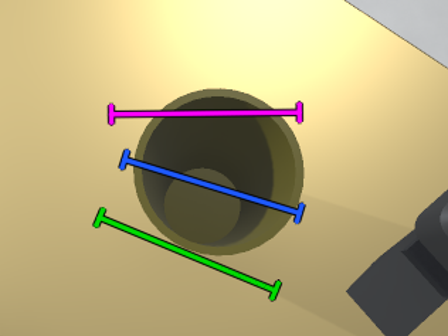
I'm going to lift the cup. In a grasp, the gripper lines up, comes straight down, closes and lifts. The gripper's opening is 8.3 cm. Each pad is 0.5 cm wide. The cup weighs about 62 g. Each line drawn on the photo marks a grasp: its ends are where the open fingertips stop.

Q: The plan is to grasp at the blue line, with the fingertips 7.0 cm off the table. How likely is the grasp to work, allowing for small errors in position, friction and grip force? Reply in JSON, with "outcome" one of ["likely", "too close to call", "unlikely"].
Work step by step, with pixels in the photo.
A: Open fingertips: [124, 159] and [299, 213]
Way in: clear.
The fingers overlap it by 3.0 cm from their tips.
Width at the pads: 6.9 cm
Once gripped, the pads press on it head-on.
Weight: about 62 g
Center of mass: [208, 191], 0.2 cm horizontally from the middle of where it's gripped
The pads can hold that.
Answer: {"outcome": "likely"}
